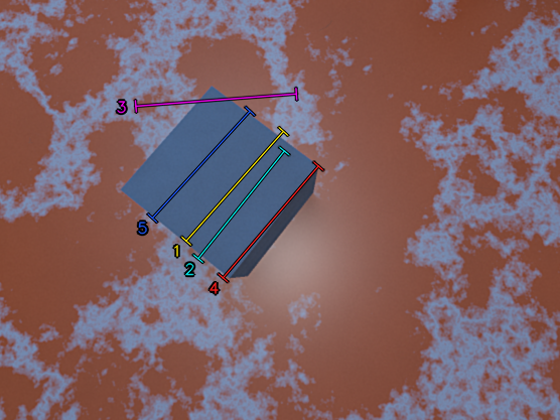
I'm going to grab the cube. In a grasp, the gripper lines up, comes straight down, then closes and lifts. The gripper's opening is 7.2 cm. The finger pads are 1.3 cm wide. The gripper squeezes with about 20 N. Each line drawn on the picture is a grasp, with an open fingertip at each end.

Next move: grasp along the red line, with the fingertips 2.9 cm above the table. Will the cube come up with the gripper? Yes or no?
Yes
